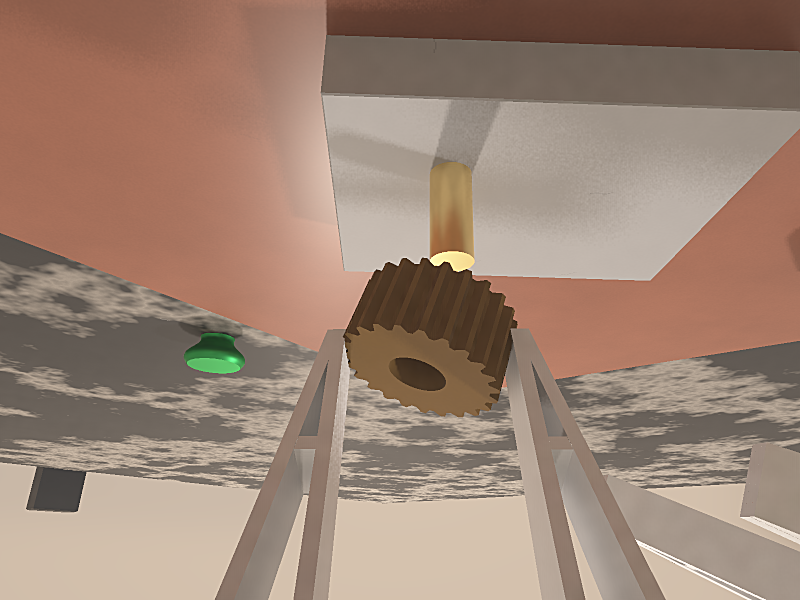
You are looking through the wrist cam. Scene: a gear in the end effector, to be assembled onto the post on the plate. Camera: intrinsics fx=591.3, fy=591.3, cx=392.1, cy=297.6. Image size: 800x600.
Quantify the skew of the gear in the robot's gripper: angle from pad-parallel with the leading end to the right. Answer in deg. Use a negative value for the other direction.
18.4
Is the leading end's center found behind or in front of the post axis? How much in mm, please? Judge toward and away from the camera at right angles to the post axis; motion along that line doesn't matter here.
in front, 6.6 mm
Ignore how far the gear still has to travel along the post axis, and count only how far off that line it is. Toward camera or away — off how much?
6.6 mm toward the camera.
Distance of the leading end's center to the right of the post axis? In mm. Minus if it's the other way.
-2.7
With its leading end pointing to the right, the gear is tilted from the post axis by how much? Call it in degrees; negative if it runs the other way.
16.6
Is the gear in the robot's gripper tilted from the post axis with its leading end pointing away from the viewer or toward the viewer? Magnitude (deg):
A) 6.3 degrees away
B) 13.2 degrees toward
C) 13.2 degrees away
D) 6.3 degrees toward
C
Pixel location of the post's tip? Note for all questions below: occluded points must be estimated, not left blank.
[451, 261]
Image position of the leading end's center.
[440, 310]
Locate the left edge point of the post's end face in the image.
[429, 262]
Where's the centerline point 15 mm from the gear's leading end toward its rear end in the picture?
[418, 369]
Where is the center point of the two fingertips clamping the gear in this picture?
[427, 350]
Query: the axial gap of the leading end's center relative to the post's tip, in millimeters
14.8 mm
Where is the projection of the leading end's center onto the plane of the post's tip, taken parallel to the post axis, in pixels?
[439, 248]
